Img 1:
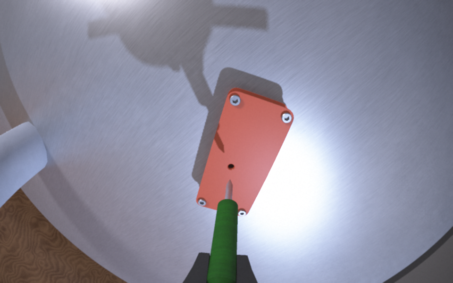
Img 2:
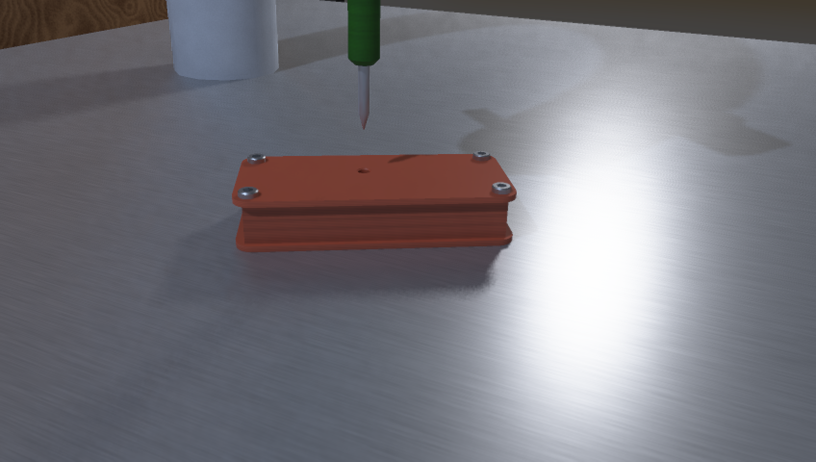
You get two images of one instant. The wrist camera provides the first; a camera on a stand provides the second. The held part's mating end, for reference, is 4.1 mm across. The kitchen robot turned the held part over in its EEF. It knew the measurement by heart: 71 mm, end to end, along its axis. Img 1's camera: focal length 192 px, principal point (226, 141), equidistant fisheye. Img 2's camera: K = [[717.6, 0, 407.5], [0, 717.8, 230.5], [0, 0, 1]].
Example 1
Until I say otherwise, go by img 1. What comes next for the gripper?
It's lined up and straight, so guide it straight in.
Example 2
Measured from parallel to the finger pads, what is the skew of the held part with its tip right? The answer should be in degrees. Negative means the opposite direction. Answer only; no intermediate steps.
+1
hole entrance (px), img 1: (231, 166)
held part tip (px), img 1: (230, 179)
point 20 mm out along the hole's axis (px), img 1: (229, 183)
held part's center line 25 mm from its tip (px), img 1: (227, 206)
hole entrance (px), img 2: (364, 170)
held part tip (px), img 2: (363, 129)
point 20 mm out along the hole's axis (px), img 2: (363, 117)
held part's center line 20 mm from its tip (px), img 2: (363, 73)
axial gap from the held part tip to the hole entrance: 15.7 mm
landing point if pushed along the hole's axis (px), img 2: (363, 170)
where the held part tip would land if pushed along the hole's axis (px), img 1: (231, 167)
